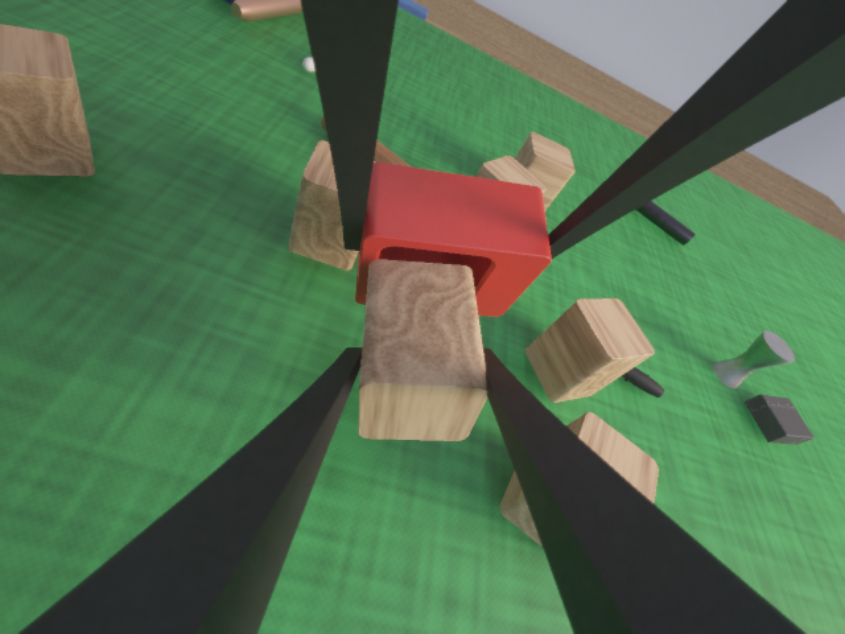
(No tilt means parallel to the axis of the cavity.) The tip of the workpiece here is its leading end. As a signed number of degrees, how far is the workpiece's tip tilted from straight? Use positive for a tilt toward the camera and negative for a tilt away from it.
-15°

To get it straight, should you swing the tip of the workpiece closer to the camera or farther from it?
closer

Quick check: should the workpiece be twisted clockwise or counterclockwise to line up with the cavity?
clockwise

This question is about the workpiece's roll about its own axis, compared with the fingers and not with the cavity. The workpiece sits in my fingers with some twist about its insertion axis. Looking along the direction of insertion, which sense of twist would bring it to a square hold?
Counterclockwise

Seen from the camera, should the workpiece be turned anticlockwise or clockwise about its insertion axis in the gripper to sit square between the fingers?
Anticlockwise

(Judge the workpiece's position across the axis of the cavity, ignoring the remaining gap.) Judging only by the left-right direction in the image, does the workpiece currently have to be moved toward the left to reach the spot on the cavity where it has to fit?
No

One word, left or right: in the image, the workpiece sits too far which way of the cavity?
left

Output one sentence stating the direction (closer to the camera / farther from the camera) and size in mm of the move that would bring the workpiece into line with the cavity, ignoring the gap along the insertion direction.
Move it 2 mm closer to the camera.

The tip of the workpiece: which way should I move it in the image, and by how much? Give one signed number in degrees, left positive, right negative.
-2°

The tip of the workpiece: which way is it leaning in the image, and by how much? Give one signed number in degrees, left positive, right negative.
2°
